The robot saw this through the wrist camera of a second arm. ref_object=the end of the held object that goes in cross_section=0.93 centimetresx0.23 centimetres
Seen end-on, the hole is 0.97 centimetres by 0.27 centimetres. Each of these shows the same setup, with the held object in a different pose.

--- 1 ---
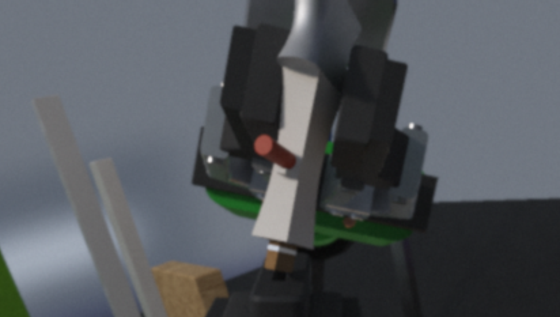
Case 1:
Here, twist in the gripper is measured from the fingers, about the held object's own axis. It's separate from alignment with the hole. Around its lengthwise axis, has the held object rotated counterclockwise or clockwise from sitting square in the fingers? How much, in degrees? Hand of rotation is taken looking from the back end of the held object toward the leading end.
20° clockwise

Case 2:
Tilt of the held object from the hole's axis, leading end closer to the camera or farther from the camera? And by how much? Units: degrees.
17° closer

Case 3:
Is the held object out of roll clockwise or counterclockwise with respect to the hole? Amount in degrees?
20° clockwise
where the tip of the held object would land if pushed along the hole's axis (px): (278, 278)

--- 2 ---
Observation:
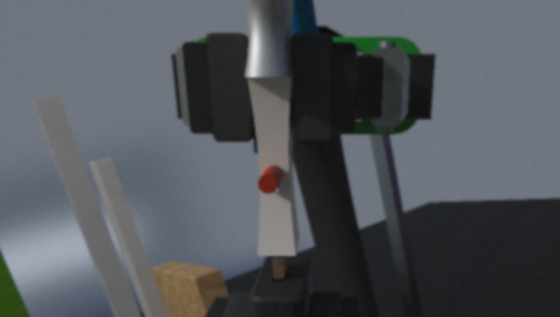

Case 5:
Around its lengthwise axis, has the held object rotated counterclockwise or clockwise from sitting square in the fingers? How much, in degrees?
0°

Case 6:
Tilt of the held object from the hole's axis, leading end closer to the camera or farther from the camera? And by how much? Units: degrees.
0°

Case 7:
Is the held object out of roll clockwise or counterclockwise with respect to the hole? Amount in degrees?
0°
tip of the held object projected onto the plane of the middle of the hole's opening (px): (280, 273)
